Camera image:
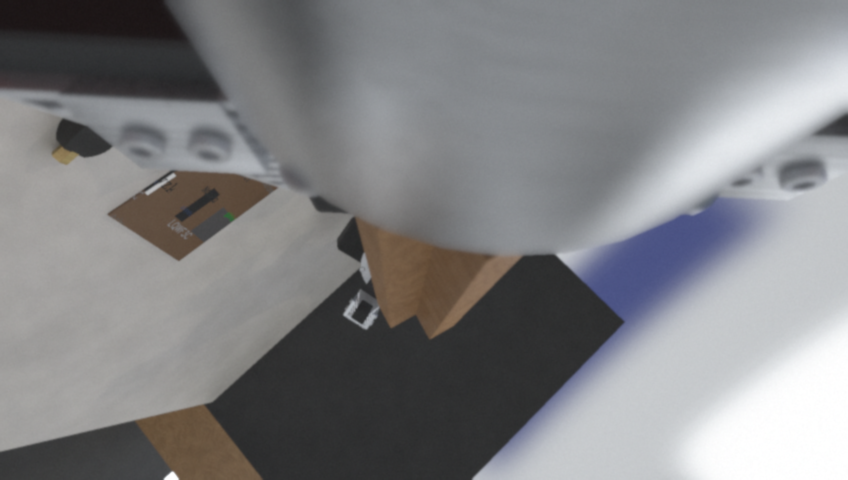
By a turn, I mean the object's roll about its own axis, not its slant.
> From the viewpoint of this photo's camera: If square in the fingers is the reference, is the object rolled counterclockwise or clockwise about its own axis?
counterclockwise
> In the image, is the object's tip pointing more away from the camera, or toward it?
away
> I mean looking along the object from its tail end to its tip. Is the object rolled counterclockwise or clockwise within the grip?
counterclockwise
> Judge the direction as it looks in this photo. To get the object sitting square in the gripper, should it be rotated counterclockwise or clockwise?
clockwise
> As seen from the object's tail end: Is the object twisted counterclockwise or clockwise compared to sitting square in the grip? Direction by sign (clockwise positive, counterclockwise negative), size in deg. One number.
-31
